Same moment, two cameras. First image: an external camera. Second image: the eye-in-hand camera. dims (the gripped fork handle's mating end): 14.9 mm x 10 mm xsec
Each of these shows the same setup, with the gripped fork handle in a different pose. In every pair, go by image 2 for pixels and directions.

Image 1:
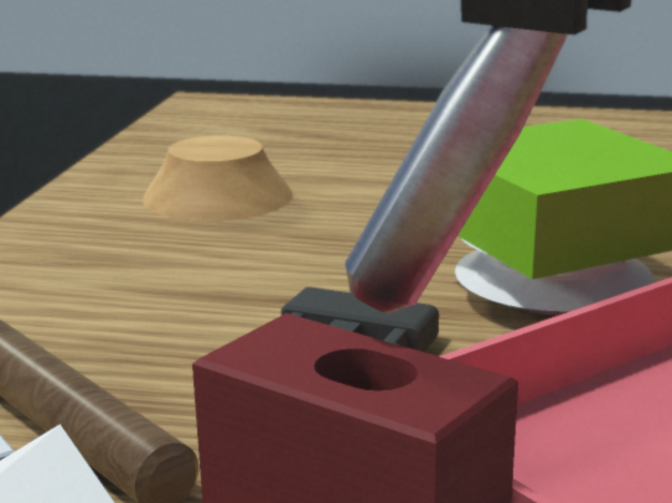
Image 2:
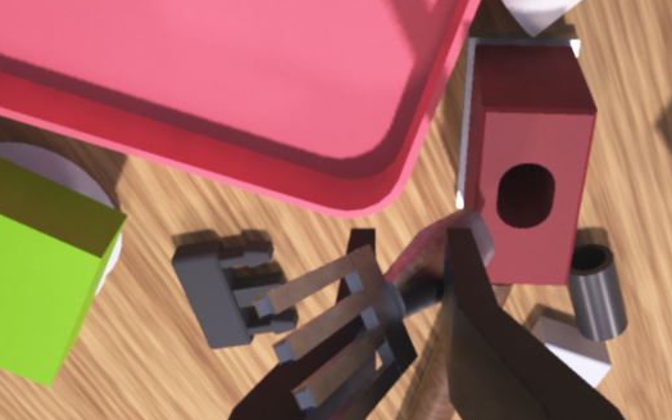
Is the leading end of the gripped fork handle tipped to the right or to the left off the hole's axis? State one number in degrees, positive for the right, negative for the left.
8
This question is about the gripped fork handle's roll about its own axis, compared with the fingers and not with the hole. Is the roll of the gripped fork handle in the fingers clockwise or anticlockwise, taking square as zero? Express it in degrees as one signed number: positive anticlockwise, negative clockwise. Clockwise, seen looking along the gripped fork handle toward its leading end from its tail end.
25
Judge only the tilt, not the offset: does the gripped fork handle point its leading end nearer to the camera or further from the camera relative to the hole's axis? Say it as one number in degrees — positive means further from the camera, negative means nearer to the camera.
27
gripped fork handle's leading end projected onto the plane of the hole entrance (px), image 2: (471, 221)

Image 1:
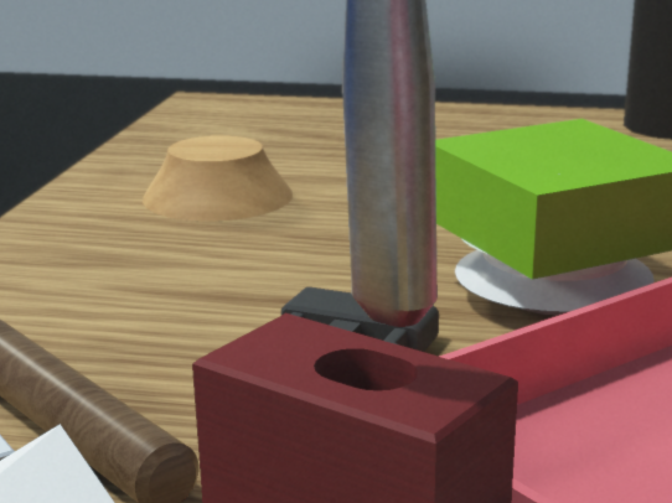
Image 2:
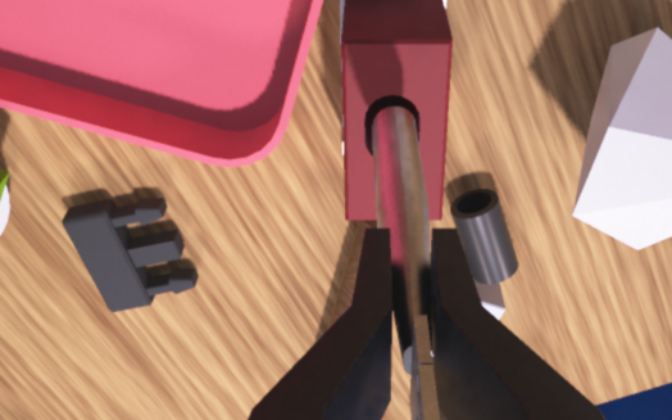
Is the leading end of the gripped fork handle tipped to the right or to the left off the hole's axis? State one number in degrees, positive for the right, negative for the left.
-1
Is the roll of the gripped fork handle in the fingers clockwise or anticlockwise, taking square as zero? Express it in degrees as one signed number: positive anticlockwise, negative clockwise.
0
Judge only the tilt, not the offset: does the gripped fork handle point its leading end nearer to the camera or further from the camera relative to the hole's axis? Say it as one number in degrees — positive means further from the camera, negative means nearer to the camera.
-1
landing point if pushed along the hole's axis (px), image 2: (392, 108)

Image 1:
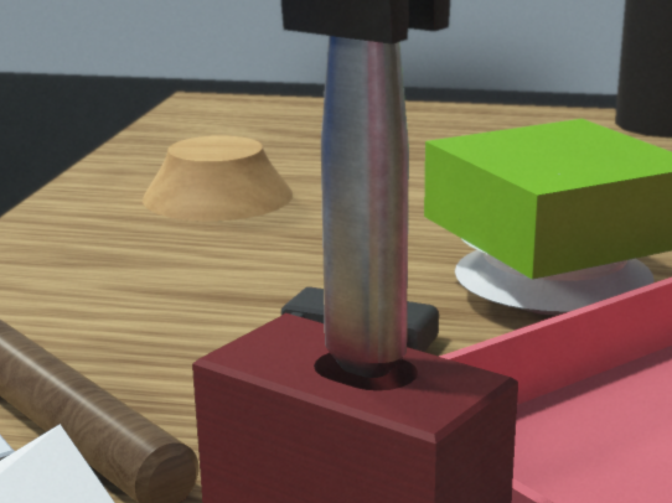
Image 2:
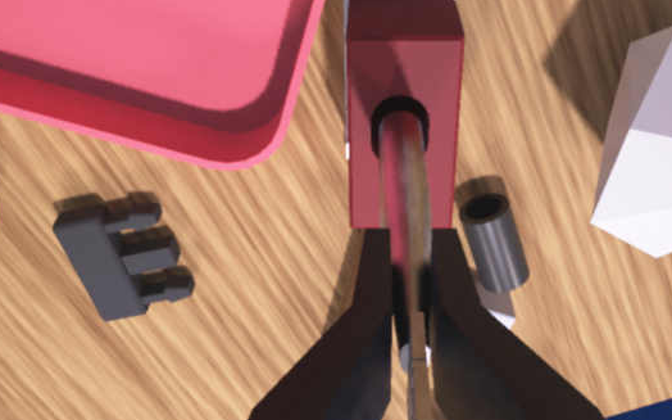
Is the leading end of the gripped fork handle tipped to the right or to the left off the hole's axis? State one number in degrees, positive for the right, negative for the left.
0
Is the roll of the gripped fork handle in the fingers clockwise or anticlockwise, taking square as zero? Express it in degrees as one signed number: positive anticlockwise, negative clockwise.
0
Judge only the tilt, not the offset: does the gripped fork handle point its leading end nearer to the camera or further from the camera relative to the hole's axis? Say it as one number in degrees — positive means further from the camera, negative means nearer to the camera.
0
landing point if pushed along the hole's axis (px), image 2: (399, 132)

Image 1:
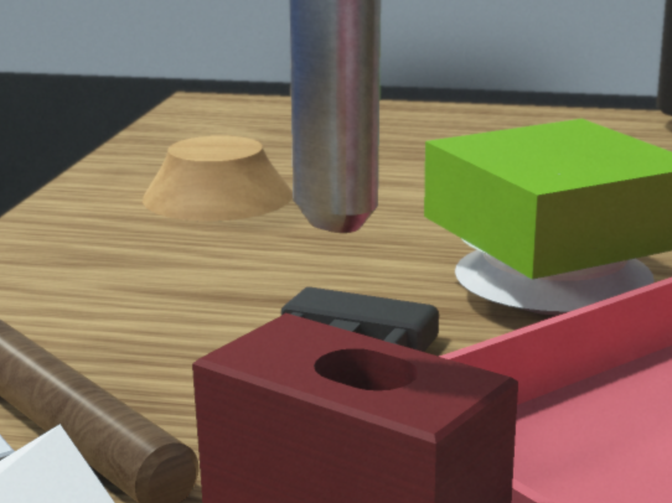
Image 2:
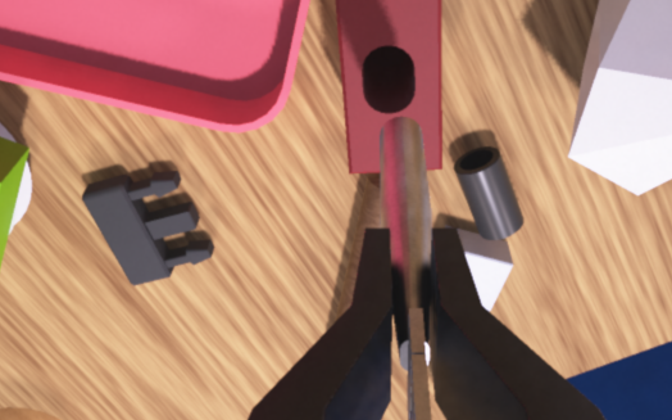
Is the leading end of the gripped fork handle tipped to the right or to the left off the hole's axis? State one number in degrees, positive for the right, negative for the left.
0
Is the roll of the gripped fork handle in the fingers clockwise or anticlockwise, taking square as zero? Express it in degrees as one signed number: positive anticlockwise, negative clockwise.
1
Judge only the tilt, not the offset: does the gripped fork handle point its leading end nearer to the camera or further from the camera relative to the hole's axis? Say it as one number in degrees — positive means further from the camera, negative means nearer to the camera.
1
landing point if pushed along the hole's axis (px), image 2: (397, 95)
